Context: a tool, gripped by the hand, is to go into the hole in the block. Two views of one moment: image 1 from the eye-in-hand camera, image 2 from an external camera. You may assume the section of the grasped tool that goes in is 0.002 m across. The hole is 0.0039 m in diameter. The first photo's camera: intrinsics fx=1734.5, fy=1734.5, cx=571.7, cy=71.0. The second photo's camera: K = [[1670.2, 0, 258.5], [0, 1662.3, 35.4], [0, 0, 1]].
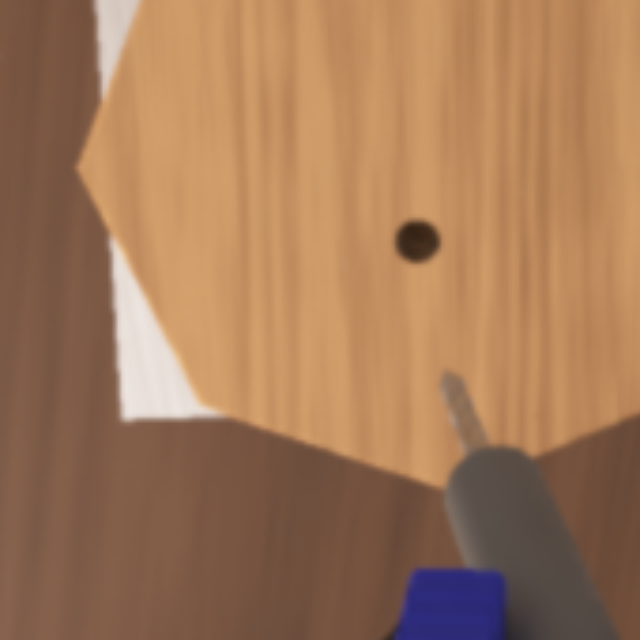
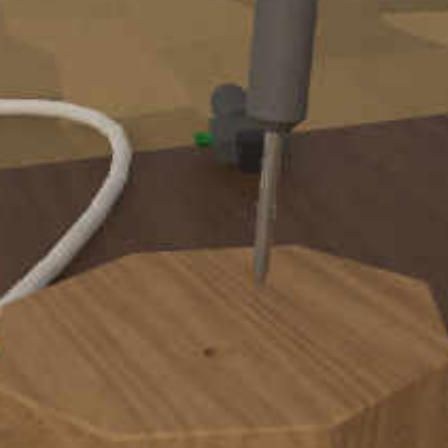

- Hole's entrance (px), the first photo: (417, 241)
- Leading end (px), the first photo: (445, 370)
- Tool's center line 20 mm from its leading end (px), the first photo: (491, 484)
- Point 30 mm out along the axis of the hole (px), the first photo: (417, 388)
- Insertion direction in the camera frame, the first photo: [-0.09, -0.24, 0.97]
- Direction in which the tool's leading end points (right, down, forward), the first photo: [-0.23, -0.23, 0.94]
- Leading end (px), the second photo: (258, 291)
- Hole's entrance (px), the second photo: (220, 351)
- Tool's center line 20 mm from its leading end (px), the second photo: (274, 123)
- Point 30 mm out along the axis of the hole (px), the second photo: (208, 113)
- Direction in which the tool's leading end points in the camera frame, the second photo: [-0.09, 0.98, 0.17]
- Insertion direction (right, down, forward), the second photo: [0.04, 0.97, 0.23]
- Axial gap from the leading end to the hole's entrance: 10 mm
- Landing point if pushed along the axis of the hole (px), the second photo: (262, 371)
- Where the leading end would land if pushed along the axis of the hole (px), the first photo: (443, 323)

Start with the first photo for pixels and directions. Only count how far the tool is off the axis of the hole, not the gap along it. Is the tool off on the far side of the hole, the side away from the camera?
Yes

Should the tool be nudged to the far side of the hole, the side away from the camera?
No

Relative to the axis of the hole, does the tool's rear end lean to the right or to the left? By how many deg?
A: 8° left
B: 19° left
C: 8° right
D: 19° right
C

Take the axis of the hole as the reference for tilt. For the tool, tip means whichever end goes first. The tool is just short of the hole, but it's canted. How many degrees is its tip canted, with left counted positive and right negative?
+8°

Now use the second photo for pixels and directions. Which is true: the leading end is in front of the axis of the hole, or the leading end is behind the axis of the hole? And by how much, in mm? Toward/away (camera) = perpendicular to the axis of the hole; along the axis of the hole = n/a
In front, 6 mm
